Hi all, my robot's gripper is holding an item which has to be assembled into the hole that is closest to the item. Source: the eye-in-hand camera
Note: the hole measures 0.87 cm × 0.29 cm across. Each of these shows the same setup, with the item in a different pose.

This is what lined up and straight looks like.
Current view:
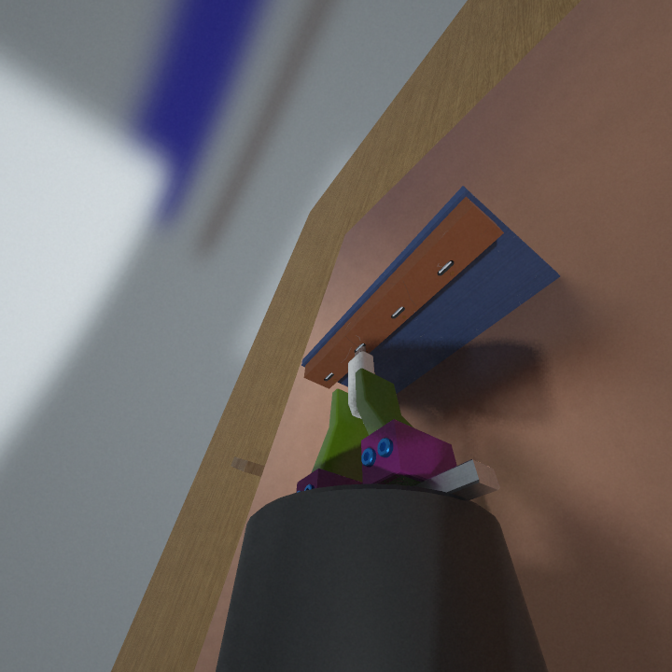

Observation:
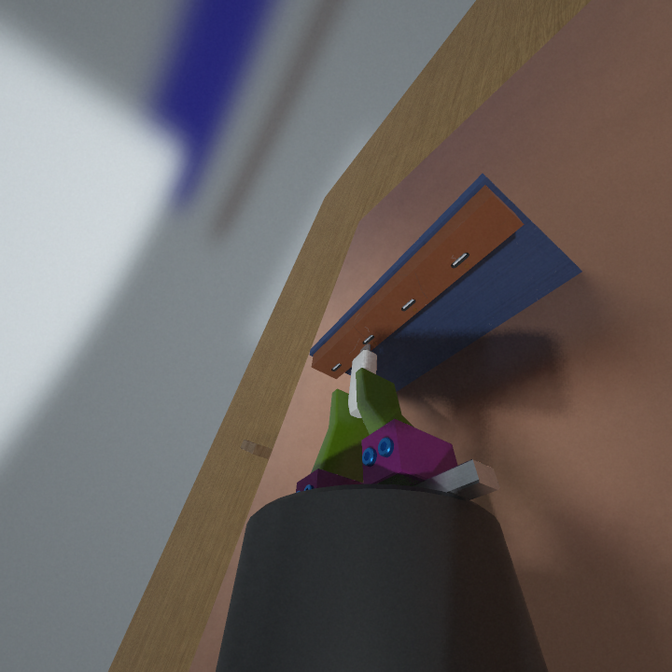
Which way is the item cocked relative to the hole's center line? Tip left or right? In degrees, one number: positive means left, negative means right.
-3.2
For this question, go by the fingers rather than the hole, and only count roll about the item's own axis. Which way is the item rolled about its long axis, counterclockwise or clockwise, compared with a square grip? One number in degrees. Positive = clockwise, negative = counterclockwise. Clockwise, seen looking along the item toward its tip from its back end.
-5.5
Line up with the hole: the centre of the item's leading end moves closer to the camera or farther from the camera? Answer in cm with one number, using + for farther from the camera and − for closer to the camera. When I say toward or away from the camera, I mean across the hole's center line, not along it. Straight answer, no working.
-0.25
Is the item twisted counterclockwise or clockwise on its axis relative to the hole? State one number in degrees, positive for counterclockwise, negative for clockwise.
5.7
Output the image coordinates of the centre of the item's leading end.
(365, 347)

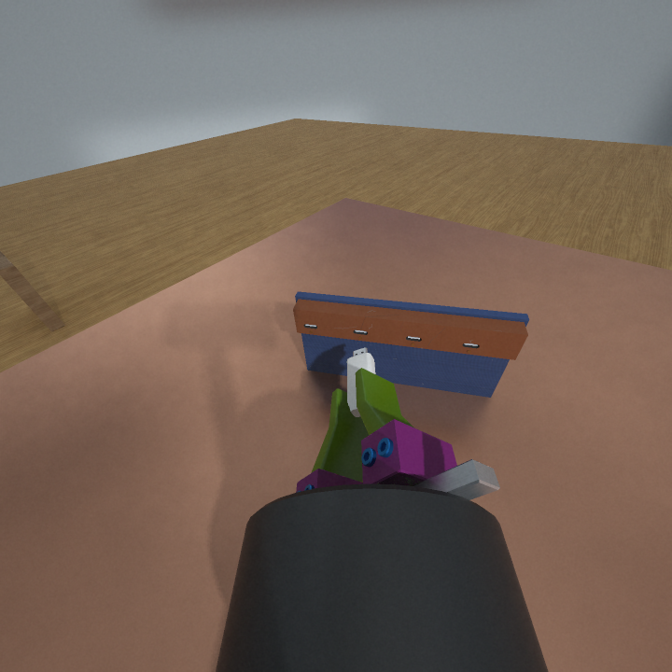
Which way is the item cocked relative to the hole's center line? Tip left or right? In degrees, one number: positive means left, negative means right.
11.6
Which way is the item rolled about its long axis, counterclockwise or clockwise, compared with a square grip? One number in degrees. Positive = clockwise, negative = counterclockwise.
29.4
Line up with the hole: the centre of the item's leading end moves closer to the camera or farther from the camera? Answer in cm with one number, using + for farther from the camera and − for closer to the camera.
0.14
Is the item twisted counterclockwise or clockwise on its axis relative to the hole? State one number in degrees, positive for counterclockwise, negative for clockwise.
23.2
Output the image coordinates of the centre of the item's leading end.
(360, 350)

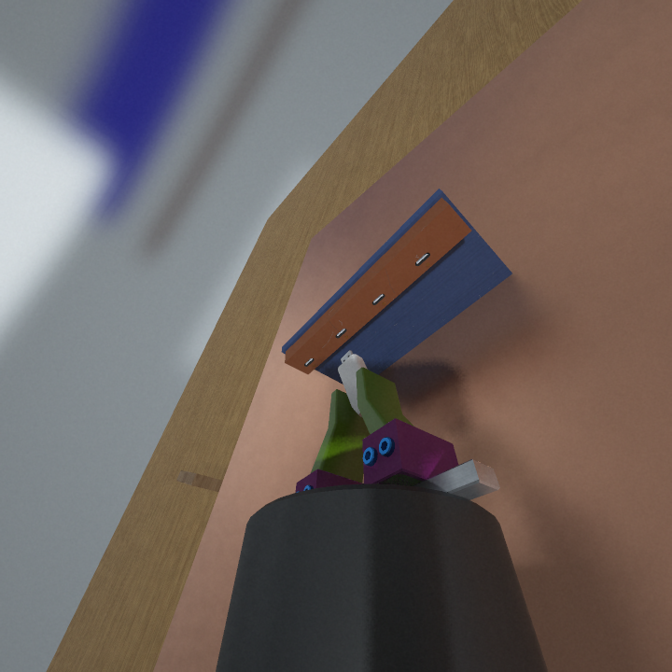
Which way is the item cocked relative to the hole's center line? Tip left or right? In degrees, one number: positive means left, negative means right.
10.6
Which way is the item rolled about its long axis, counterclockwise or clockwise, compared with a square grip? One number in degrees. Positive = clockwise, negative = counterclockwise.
10.6
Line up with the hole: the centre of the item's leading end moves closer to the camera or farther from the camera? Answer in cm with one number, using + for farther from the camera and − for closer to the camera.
-0.14
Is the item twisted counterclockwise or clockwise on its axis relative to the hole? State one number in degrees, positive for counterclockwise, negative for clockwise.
-2.9
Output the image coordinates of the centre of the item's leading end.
(346, 355)

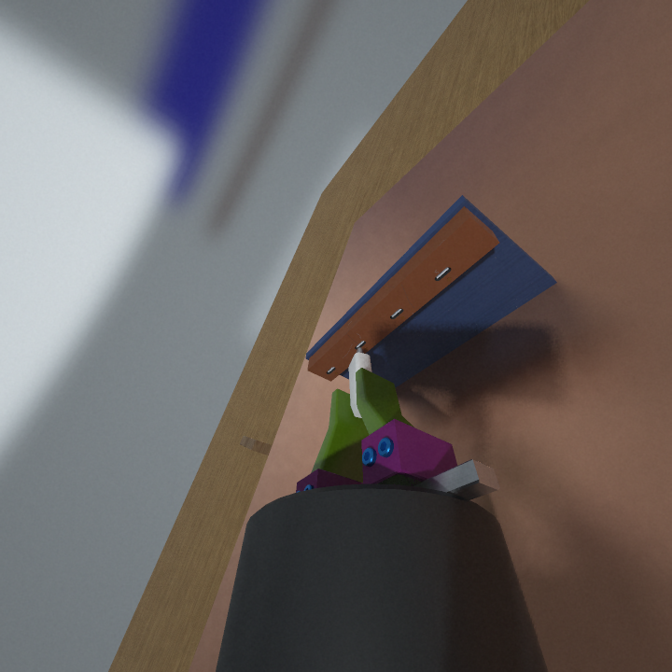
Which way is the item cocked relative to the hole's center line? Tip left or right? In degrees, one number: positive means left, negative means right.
4.2
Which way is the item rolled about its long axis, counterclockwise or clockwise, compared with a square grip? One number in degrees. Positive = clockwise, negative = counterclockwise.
-18.0
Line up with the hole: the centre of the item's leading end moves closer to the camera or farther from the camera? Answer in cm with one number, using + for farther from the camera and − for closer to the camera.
0.38
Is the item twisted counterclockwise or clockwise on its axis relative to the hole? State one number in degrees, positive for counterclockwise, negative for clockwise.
18.0
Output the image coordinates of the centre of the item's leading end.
(358, 352)

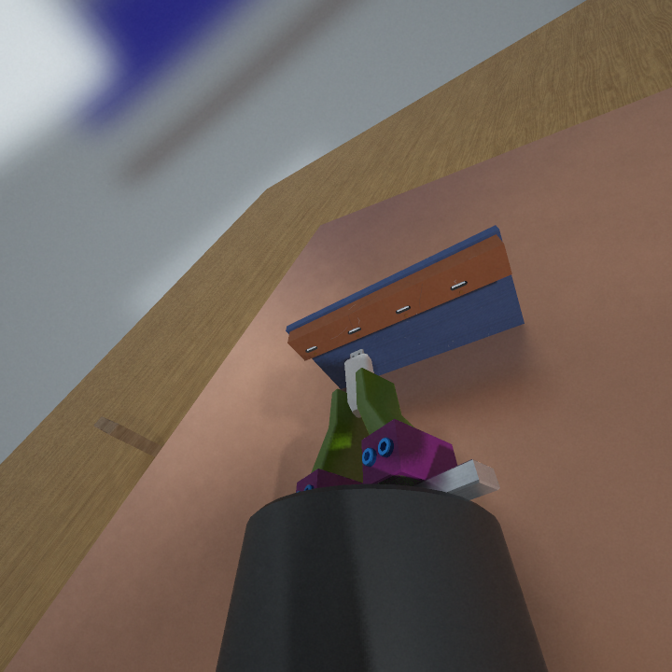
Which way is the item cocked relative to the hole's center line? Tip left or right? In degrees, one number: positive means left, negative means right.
3.9
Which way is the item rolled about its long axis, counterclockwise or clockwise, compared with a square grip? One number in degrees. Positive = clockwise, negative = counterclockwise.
25.0
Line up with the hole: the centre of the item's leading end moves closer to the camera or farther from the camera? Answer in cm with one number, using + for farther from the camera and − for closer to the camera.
-0.16
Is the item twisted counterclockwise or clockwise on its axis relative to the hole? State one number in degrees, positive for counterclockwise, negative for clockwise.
-1.2
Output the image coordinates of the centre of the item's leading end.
(356, 352)
